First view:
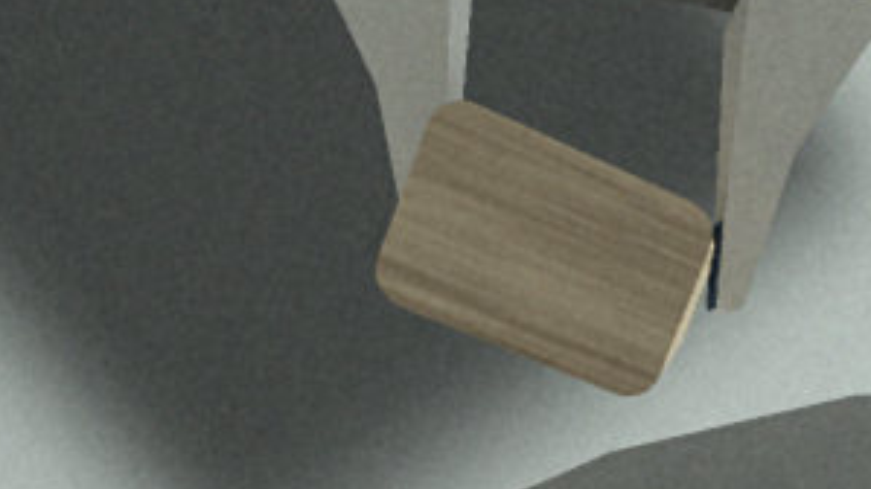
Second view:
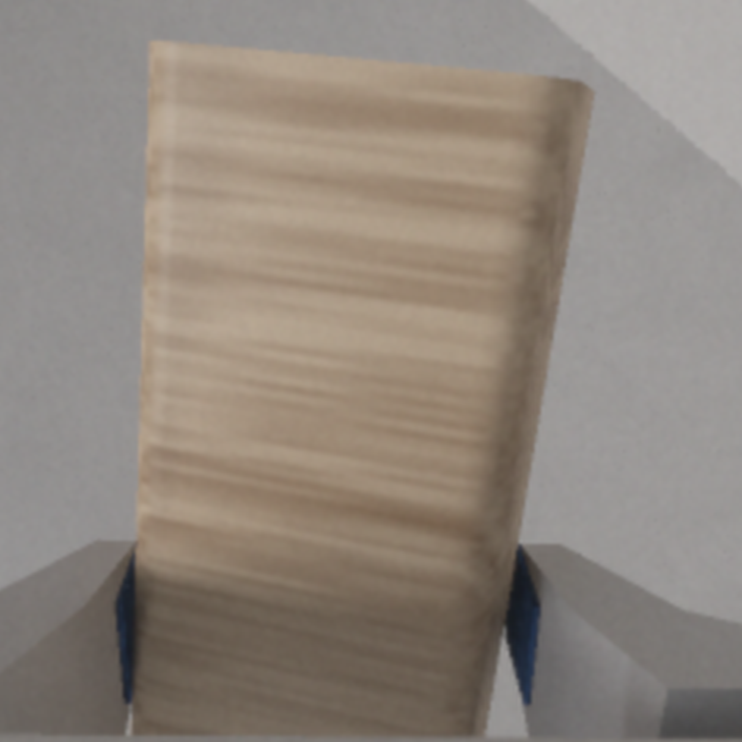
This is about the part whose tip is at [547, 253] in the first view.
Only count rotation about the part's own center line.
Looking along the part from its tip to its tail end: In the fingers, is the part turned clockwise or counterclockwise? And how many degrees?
Clockwise, 17°

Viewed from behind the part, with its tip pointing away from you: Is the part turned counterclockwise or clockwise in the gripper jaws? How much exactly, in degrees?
Counterclockwise, 17°

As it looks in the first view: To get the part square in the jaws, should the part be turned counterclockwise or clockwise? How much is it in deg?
Counterclockwise, 17°
